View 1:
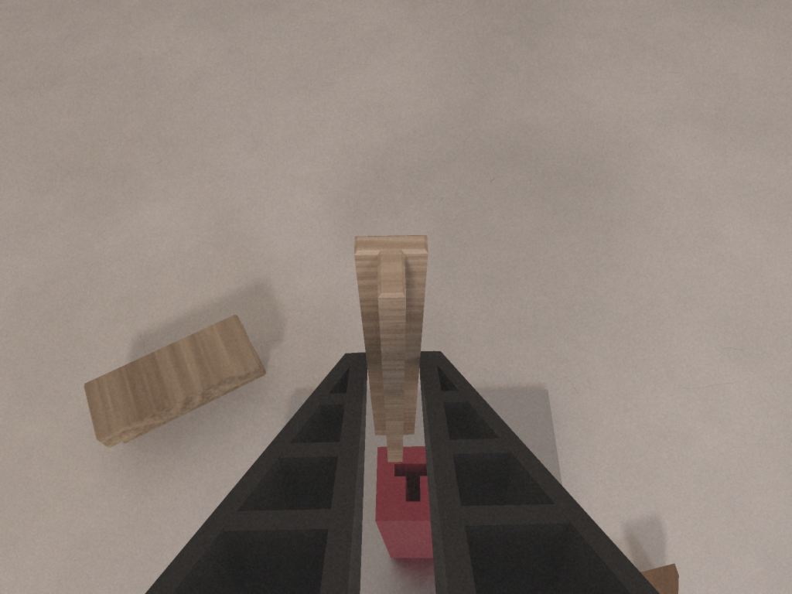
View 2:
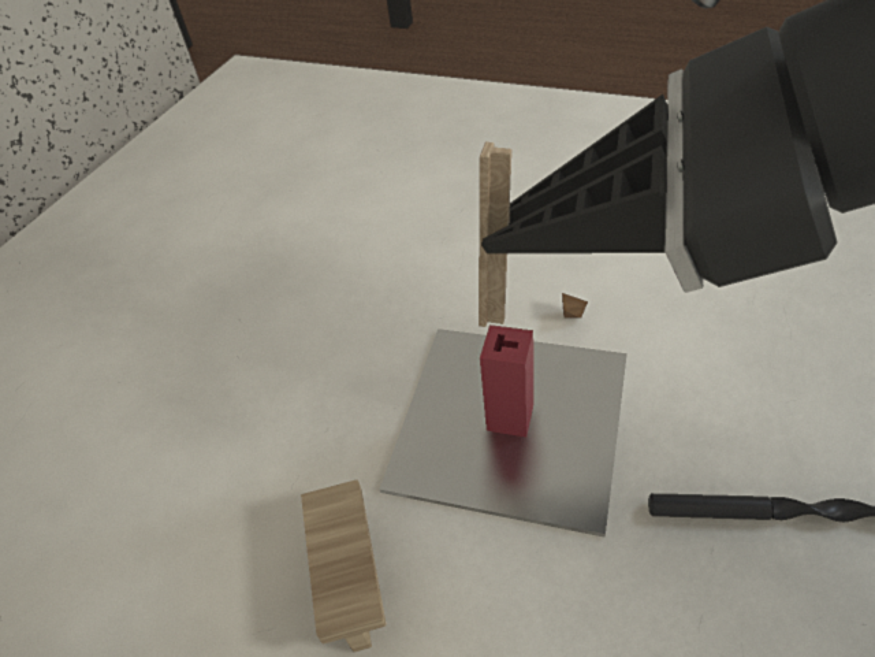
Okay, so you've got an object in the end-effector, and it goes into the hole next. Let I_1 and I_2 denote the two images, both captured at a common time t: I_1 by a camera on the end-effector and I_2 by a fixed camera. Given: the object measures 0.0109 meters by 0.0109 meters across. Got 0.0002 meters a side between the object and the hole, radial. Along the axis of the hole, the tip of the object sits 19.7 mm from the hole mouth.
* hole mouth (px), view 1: (412, 482)
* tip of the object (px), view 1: (394, 442)
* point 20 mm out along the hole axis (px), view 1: (409, 460)
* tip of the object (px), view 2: (492, 320)
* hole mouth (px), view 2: (506, 343)
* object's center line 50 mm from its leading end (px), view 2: (494, 232)
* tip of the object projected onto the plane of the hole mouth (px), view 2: (494, 348)
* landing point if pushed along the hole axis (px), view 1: (399, 465)
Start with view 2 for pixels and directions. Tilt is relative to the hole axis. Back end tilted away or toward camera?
away
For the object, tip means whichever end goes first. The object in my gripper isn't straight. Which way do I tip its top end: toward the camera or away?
Toward the camera.
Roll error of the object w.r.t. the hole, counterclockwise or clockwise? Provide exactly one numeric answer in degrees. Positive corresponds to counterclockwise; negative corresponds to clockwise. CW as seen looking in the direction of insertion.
+2
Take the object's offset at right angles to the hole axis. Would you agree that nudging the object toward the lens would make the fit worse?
Yes
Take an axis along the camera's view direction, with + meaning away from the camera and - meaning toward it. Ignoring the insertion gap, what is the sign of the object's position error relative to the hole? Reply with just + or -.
-
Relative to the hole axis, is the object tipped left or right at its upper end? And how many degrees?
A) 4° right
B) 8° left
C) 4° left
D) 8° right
A
